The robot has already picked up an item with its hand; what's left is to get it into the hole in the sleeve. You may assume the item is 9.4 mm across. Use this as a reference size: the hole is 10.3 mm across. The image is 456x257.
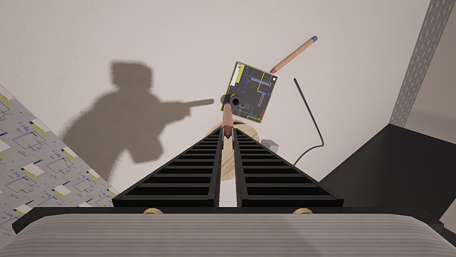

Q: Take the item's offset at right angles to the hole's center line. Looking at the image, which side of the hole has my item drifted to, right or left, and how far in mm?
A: Left, 12.6 mm
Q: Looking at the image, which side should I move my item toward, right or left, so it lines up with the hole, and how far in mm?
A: Right, 12.6 mm
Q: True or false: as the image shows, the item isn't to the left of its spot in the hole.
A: False
